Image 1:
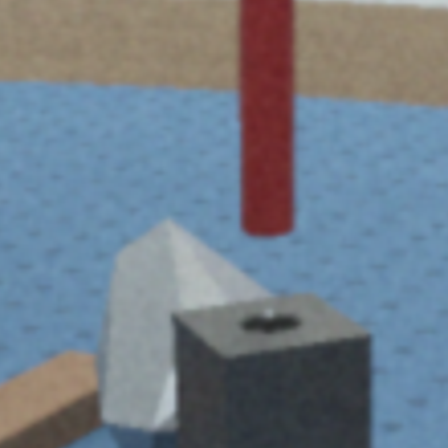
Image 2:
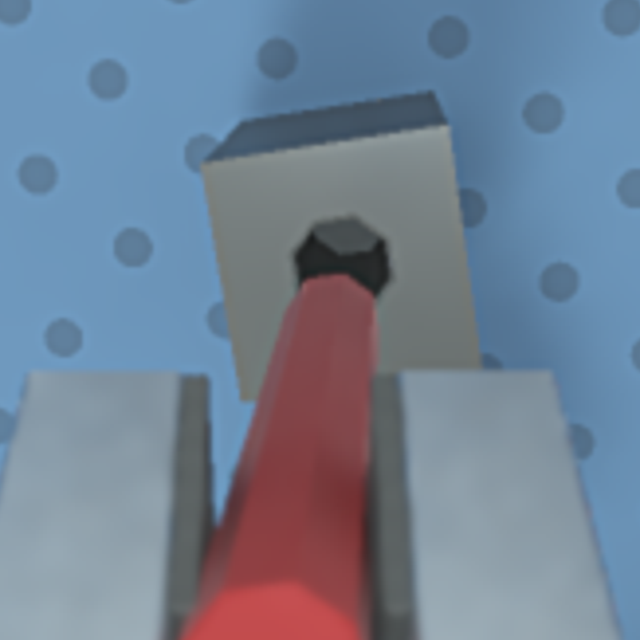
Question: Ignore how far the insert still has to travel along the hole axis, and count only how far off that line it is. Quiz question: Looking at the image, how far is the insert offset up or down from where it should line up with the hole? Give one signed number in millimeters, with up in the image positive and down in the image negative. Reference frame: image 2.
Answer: -2 mm

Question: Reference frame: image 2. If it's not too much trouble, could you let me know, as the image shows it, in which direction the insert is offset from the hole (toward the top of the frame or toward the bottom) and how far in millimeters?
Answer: Toward the bottom of the frame, 2 mm
